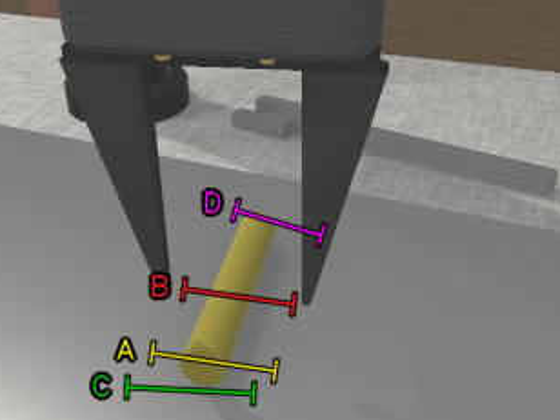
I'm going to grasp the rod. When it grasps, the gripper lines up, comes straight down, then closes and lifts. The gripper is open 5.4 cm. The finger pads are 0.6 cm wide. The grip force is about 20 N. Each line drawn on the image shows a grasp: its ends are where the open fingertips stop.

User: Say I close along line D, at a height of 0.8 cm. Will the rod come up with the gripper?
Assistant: No.
